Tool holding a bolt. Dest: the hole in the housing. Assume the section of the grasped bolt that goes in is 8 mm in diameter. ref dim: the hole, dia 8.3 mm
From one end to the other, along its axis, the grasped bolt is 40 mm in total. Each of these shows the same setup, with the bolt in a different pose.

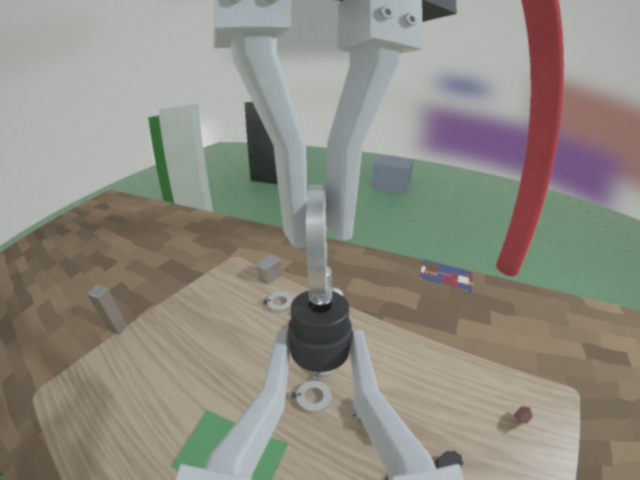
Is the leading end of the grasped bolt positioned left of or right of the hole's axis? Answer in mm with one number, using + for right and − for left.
0

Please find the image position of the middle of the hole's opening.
(319, 305)

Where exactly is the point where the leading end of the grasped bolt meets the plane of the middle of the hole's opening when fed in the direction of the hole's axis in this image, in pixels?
(320, 302)

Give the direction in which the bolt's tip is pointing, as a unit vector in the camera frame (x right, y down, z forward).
[0.03, 0.91, 0.42]

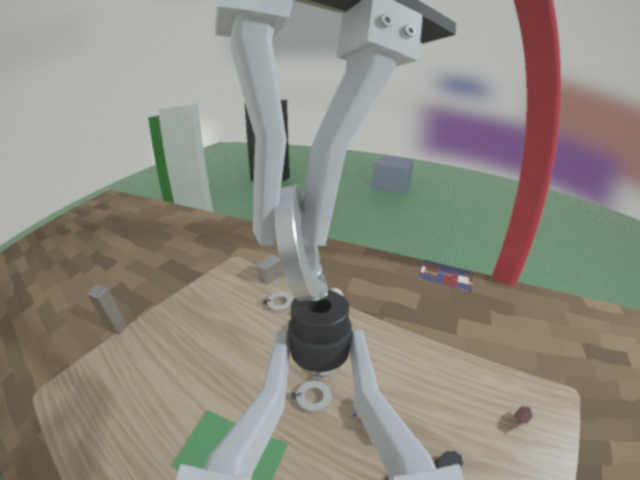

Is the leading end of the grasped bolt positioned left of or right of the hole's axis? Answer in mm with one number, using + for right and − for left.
-1

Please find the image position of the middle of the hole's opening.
(319, 305)

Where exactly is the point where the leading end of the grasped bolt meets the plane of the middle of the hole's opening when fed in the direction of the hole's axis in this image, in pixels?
(317, 301)

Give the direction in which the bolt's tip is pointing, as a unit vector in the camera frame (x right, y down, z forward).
[0.21, 0.77, 0.60]

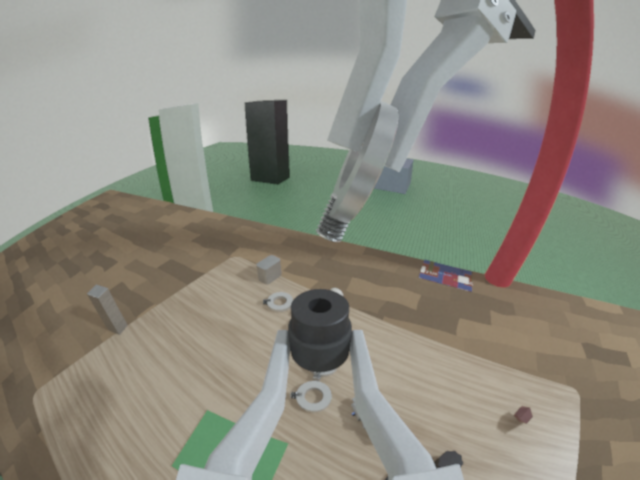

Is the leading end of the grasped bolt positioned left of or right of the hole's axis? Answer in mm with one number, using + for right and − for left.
2

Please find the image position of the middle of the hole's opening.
(319, 305)

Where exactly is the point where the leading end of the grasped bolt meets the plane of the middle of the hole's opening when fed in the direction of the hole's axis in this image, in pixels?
(327, 314)

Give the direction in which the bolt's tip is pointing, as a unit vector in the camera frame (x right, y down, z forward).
[-0.38, 0.88, 0.29]

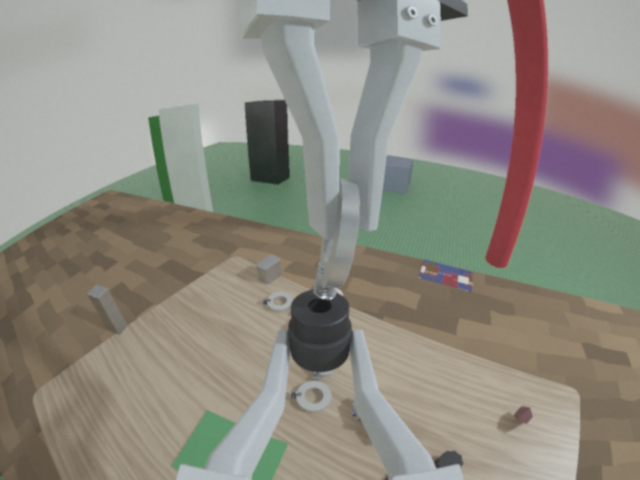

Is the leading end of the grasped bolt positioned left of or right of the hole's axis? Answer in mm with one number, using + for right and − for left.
2

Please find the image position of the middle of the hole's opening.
(319, 305)

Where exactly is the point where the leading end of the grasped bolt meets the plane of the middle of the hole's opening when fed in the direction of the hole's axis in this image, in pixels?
(324, 302)

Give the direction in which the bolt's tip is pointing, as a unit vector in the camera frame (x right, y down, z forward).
[-0.17, 0.91, 0.38]

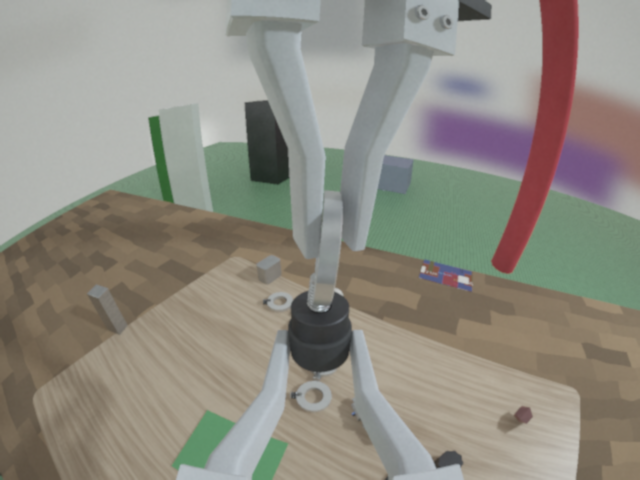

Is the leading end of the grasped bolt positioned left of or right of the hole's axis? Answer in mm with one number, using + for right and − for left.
0

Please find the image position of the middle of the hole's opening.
(319, 305)

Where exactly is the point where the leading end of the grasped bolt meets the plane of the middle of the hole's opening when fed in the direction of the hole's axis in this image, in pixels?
(318, 307)

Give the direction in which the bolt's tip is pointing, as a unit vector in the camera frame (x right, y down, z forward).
[-0.10, 0.86, 0.49]

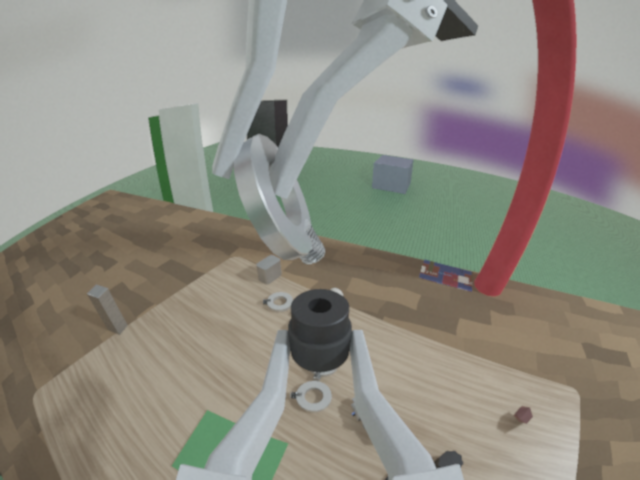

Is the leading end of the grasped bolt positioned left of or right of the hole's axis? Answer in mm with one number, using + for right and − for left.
-2

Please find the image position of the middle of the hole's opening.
(319, 305)

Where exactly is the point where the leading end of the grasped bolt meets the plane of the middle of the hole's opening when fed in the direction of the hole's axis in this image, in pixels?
(314, 308)

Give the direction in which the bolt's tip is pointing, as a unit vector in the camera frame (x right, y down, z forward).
[0.40, 0.72, 0.57]

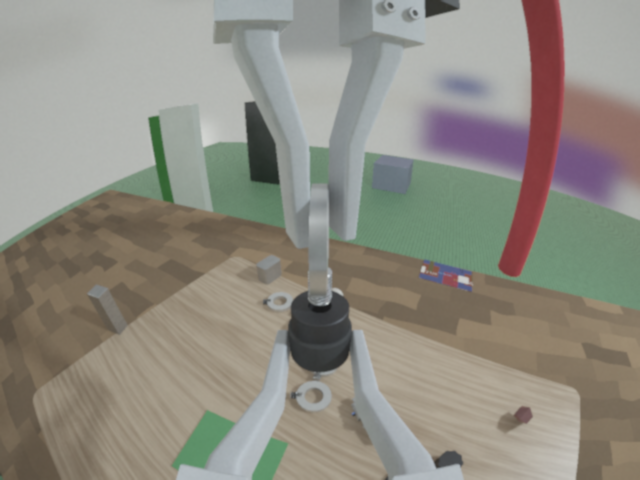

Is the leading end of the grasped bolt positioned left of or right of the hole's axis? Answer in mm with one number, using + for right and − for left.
0

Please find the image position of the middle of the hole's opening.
(319, 305)

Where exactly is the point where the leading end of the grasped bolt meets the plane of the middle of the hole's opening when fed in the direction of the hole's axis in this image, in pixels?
(319, 305)

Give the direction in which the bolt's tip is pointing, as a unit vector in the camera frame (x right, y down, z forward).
[0.00, 0.89, 0.45]

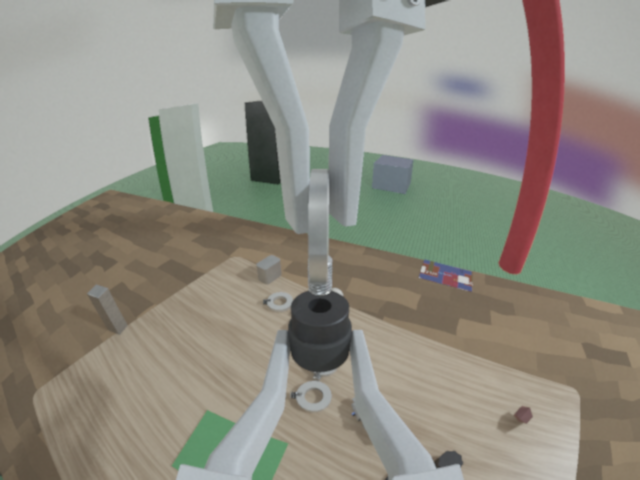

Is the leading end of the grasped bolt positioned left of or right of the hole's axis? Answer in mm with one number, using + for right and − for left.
0

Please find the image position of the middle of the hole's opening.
(319, 305)

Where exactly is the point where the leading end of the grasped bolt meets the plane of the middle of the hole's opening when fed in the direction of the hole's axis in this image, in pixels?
(319, 305)

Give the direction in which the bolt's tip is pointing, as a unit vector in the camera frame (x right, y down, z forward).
[0.00, 0.90, 0.44]
